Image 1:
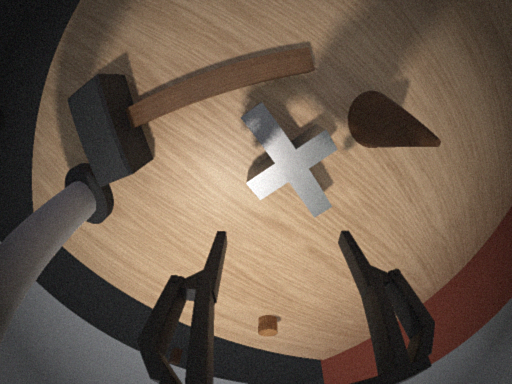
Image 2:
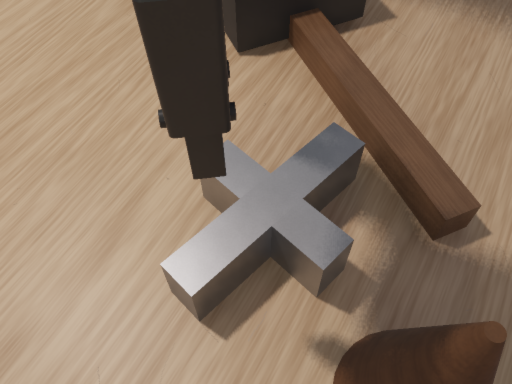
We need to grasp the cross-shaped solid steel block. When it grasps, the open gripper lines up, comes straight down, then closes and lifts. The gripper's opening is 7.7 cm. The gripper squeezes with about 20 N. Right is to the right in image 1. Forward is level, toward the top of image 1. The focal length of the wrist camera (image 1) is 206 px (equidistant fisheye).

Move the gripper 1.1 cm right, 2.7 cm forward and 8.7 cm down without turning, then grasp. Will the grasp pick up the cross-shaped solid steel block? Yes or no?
Yes
